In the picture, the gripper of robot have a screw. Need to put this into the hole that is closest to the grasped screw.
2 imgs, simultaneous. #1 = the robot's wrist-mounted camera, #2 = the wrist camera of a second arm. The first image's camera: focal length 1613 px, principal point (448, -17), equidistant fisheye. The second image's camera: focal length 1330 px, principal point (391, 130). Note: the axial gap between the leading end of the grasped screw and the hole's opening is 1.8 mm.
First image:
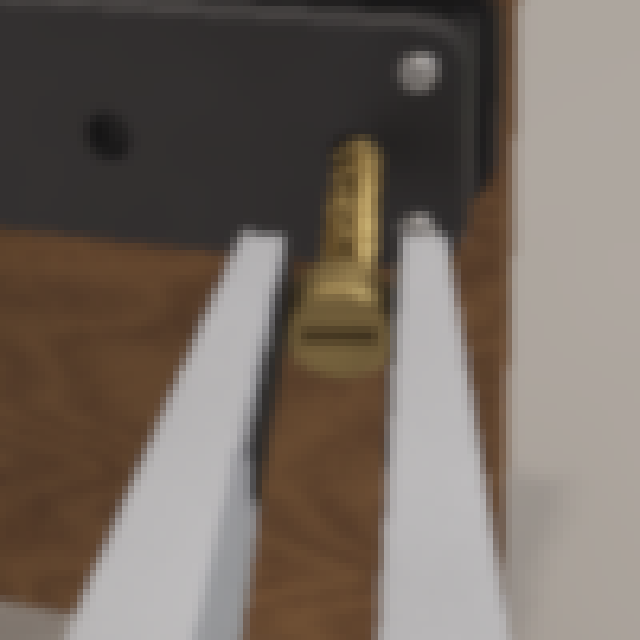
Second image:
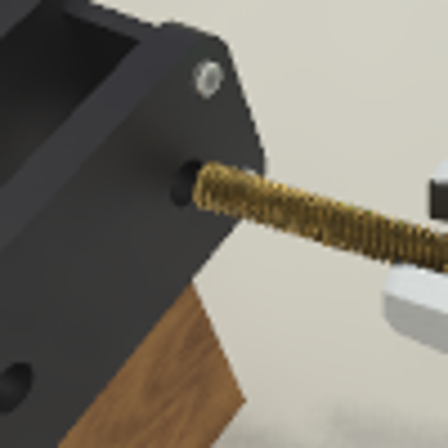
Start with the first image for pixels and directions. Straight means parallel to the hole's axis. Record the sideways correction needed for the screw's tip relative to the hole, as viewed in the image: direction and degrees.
Right, 11°
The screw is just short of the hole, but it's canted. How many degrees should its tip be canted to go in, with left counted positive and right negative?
-11°
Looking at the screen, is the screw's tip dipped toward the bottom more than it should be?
No
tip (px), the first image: (358, 163)
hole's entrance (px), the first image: (355, 157)
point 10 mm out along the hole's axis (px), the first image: (334, 184)
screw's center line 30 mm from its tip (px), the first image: (344, 291)
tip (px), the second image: (203, 183)
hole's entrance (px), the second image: (187, 183)
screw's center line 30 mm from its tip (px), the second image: (429, 252)
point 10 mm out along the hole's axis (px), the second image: (250, 210)
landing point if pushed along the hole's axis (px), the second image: (192, 178)
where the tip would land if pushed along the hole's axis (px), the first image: (362, 158)
